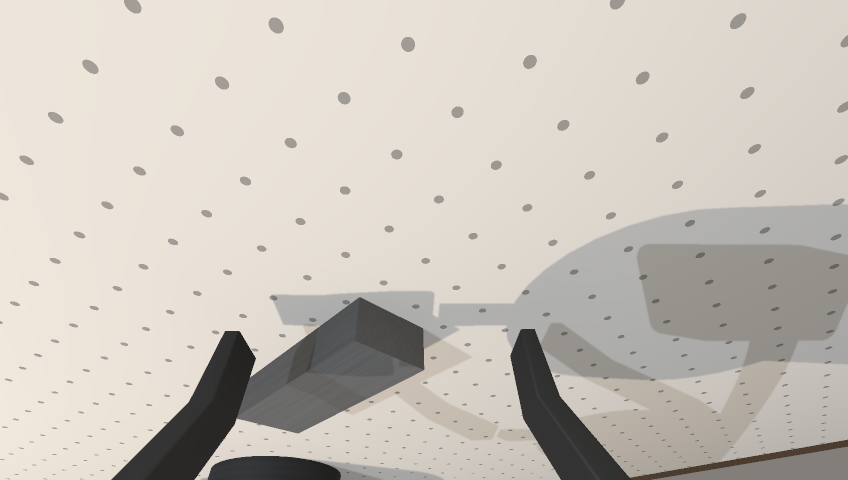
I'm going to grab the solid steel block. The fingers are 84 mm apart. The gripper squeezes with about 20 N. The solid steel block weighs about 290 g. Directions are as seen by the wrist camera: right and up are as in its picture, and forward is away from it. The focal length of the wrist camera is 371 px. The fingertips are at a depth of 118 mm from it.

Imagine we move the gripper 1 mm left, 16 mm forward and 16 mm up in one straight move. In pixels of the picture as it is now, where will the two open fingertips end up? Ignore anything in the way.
[268, 287] and [502, 287]

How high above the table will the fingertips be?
-9 mm

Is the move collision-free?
No.

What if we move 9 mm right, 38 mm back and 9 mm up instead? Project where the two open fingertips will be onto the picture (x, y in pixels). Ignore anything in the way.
[207, 353] and [601, 349]

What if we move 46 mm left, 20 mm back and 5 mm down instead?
[33, 388] and [361, 384]
